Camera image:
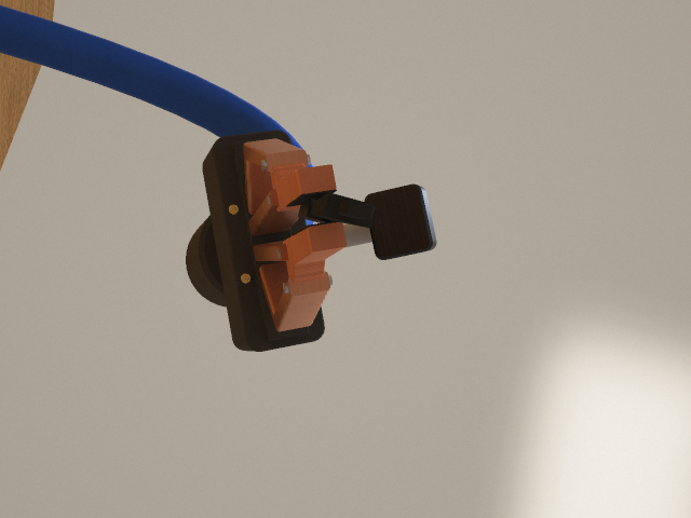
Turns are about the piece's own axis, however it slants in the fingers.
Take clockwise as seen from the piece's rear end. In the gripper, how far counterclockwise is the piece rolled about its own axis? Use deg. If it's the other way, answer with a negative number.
23

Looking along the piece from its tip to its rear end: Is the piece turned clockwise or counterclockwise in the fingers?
clockwise

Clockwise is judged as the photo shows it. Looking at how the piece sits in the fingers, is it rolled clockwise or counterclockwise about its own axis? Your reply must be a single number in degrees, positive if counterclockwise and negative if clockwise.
-23

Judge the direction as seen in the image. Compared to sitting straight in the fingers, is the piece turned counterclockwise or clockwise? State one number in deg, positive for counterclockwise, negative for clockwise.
-23
